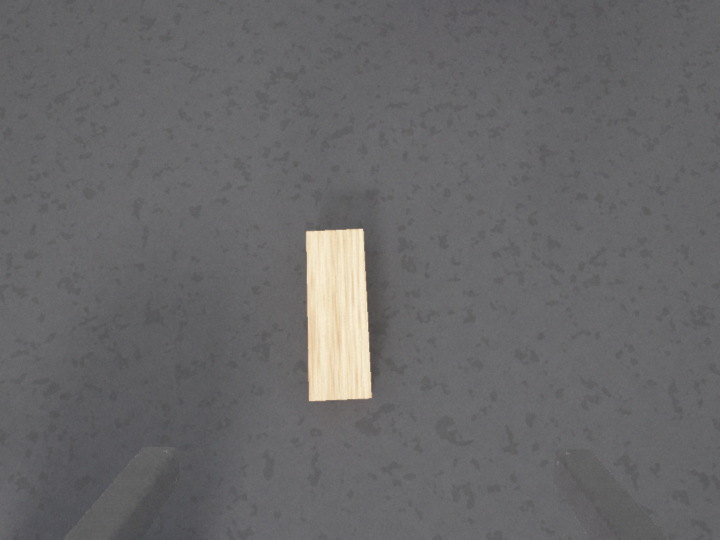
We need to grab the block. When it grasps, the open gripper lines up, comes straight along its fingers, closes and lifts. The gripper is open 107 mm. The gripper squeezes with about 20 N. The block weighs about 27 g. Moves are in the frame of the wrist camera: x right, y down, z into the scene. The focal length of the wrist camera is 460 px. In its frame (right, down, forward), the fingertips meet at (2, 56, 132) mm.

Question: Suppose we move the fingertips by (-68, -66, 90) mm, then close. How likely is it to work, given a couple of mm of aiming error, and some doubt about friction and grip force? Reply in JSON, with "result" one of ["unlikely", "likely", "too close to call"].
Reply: {"result": "unlikely"}

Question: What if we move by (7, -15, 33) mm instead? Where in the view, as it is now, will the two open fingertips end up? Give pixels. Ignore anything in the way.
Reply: (234, 385) and (534, 386)

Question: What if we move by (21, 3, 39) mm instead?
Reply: (277, 428) and (566, 429)

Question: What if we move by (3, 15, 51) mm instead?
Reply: (237, 448) and (506, 449)

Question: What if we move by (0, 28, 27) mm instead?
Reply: (210, 512) and (520, 514)

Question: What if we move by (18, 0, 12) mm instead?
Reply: (252, 448) and (594, 449)

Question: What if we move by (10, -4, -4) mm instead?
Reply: (208, 456) and (594, 458)

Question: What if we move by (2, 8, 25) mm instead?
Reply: (213, 457) and (527, 458)
